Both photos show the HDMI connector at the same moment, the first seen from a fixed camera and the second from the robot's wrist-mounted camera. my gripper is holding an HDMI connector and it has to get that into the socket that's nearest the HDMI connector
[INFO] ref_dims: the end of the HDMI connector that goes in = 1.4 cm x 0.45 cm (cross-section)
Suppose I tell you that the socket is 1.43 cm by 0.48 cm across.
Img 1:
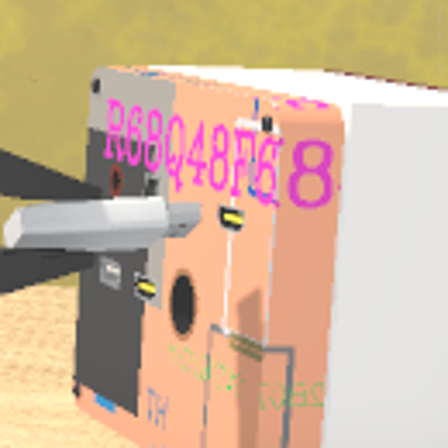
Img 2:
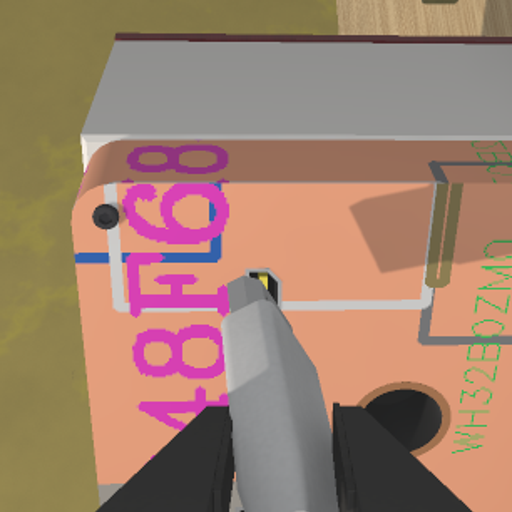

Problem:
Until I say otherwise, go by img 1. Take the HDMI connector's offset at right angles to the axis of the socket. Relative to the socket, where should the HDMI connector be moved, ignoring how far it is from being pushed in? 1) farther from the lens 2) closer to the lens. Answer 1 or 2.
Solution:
1
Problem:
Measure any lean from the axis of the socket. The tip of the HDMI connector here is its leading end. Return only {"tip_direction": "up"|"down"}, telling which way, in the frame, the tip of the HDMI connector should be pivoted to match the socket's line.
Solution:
{"tip_direction": "down"}
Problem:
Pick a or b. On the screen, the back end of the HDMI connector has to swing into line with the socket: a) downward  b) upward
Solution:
b
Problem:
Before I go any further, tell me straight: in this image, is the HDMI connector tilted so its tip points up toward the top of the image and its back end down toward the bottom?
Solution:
Yes
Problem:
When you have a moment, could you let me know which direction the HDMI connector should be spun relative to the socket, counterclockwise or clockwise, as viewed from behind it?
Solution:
Clockwise
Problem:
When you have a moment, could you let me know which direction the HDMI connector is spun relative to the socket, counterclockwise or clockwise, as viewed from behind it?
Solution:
Counterclockwise
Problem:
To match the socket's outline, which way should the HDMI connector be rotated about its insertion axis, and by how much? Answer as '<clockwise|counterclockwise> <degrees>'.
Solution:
clockwise 29
